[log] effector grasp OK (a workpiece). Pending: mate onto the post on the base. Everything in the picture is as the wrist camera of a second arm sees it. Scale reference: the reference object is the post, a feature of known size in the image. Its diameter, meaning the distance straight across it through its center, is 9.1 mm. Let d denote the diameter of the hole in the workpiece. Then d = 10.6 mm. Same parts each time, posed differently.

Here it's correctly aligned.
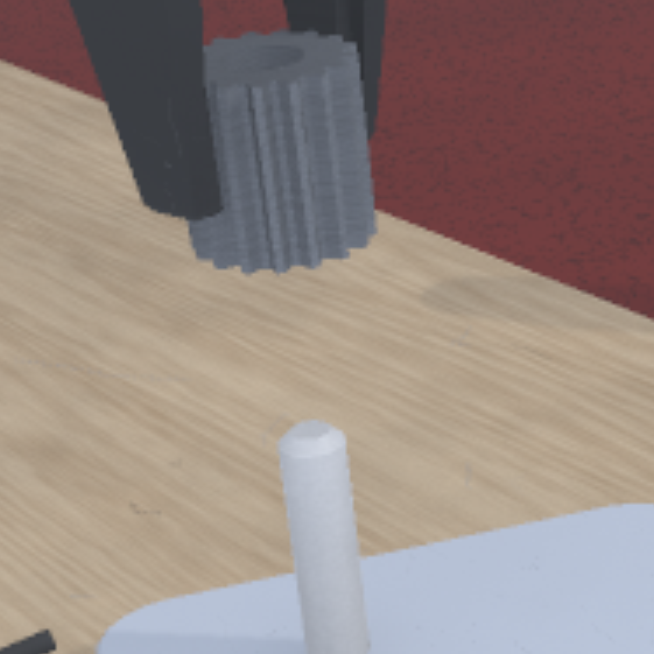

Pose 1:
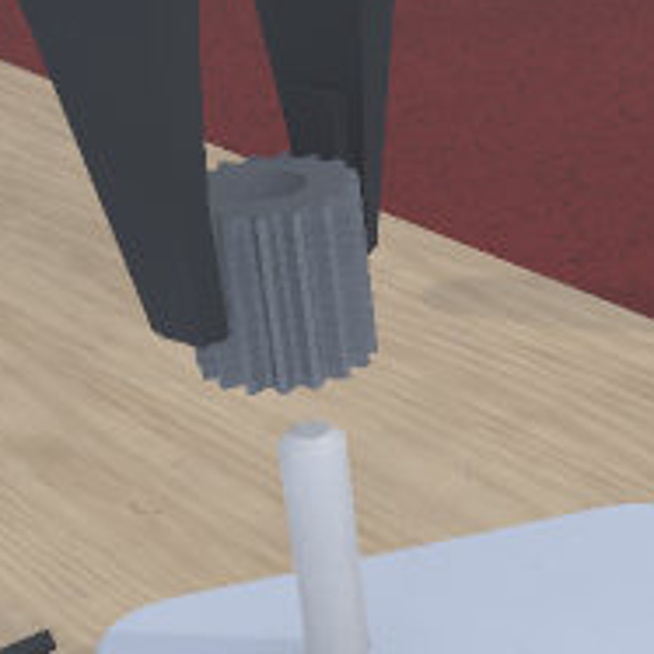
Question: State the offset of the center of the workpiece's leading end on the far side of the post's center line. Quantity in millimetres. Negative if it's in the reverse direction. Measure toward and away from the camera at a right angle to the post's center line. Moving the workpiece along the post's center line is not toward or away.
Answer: -1.0
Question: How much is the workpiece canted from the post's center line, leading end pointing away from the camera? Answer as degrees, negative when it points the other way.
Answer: 0
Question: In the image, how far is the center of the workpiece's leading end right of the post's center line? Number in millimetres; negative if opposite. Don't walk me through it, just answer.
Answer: -1.6

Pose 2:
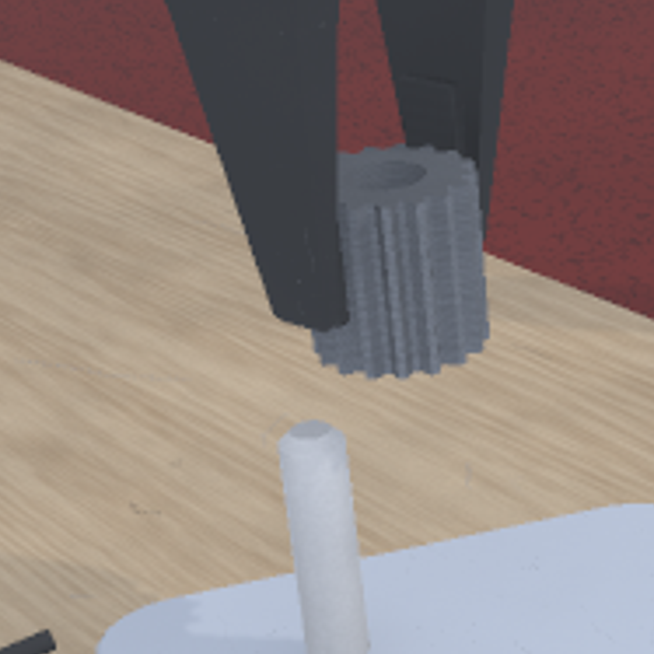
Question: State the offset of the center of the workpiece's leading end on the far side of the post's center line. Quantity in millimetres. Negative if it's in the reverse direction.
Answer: 3.0
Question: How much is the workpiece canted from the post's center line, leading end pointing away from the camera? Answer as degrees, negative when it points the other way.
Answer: 0
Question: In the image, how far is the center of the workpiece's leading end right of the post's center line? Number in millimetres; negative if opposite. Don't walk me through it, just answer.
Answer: 13.6

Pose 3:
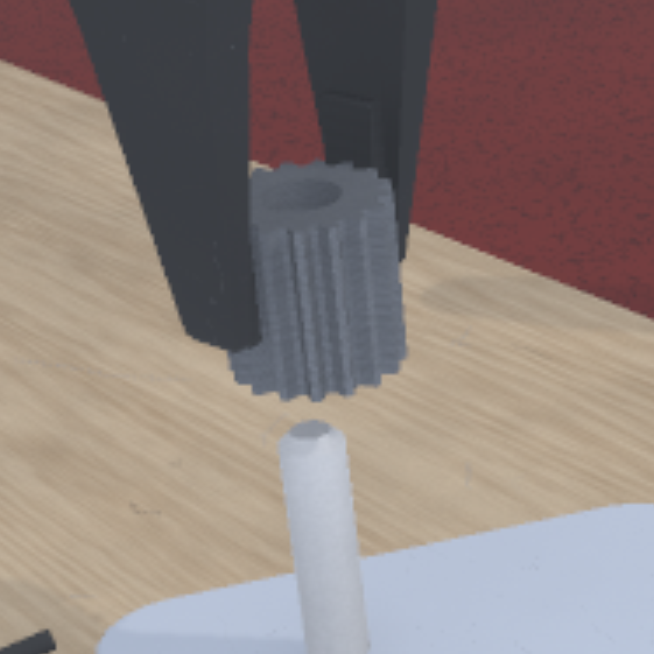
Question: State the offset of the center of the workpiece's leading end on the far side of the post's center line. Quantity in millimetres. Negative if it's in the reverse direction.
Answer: 1.9
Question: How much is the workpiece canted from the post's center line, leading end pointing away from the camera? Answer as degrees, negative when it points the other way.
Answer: 2
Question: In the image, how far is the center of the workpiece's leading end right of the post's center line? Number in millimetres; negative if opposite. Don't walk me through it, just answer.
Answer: 2.4

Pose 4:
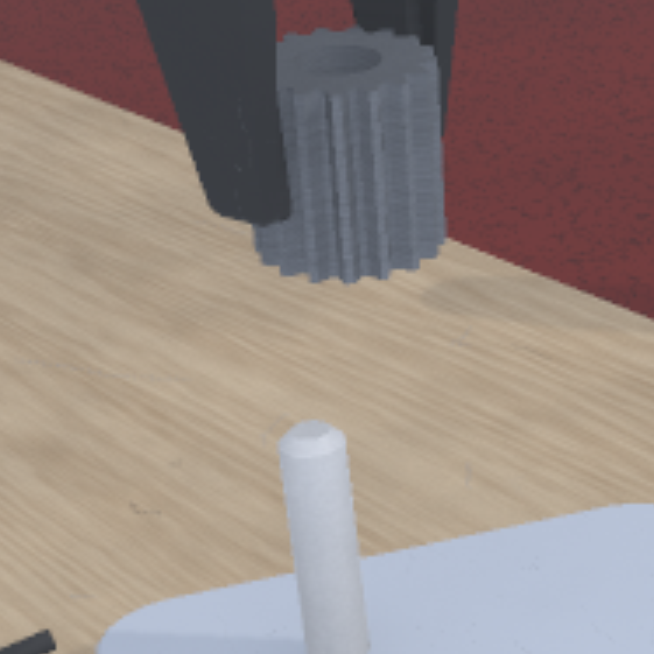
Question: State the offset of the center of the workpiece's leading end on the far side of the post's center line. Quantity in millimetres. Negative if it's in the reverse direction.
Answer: -8.7
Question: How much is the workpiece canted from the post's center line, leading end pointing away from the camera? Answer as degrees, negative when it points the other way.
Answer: 3
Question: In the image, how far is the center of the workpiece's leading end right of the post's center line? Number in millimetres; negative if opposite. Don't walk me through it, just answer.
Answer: 8.1
